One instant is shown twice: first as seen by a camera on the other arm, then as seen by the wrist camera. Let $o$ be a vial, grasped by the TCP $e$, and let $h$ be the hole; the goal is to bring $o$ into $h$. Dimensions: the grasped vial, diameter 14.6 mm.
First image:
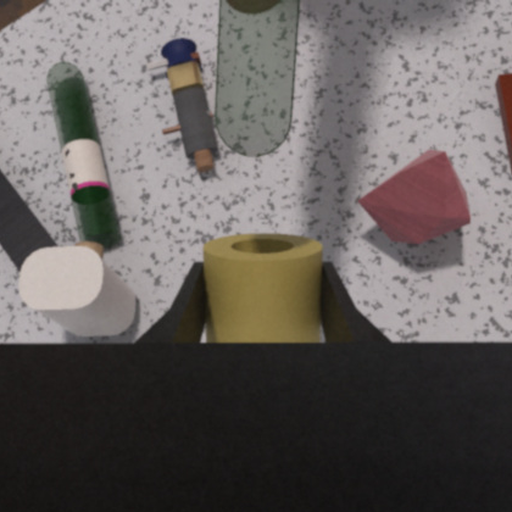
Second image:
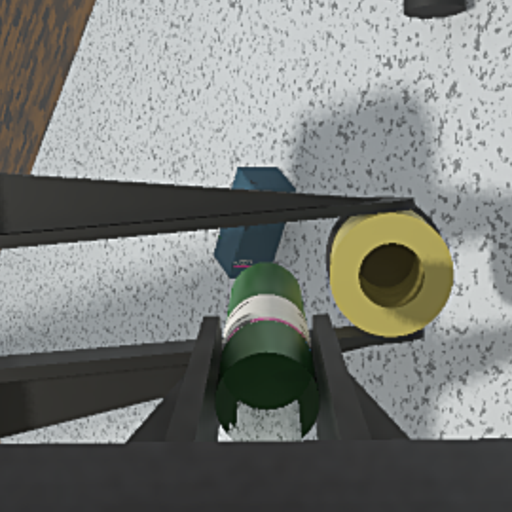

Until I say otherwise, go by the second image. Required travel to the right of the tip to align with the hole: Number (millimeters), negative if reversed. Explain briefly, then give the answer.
Tip at (265, 291), hole at (391, 275)
Gap along the axis ≈ 23.9 mm
Pushed straight in, it lands at (272, 277)
Its miss has a component of 118.5 px to the left
Scale that way ≈ 4.34 px/mm
Offset = 118.5 / 4.34 = 27.3 mm
Final answer: 27.3

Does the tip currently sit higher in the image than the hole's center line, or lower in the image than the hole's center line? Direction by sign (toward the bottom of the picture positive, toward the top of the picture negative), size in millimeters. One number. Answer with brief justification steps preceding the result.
Tip at (265, 291), hole at (391, 275)
Gap along the axis ≈ 23.9 mm
Pushed straight in, it lands at (272, 277)
Its miss has a component of 2.5 px toward the bottom of the picture
Scale that way ≈ 4.31 px/mm
Offset = 2.5 / 4.31 = 0.6 mm
Final answer: 0.6

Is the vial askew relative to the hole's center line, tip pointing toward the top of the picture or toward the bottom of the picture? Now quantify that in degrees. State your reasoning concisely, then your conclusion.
Tip at (265, 291)
50 mm back along its center line: (266, 350)
If it were straight, that would be at (245, 332)
The difference has a component of 17.5 px toward the bottom of the picture
At about 5.96 px/mm, that's 17.5 / 5.96 = 2.9 mm
Its back end leans asin(2.9 / 50) = 3° that way, so its tip points toward the top of the picture
Final answer: 3 degrees up

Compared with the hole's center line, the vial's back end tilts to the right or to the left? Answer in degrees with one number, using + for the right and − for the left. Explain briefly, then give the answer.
Tip at (265, 291)
50 mm back along its center line: (266, 350)
If it were straight, that would be at (245, 332)
The difference has a component of 21.1 px to the right
At about 6.05 px/mm, that's 21.1 / 6.05 = 3.5 mm
Its back end leans asin(3.5 / 50) = 4° that way, so its tip points to the left
Final answer: 4
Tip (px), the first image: (251, 156)
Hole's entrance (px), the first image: (262, 245)
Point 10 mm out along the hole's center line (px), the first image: (262, 204)
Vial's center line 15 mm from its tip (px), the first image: (255, 74)
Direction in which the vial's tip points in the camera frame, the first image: [-0.06, 0.97, 0.23]
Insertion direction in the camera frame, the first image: [0.01, 0.96, 0.30]
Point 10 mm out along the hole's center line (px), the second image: (393, 281)
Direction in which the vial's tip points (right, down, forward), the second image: [0.01, -0.26, 0.97]
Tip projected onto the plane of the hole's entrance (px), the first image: (252, 277)

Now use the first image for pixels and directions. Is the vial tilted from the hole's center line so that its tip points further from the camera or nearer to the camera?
Nearer

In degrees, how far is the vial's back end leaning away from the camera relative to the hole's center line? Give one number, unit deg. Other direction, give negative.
4
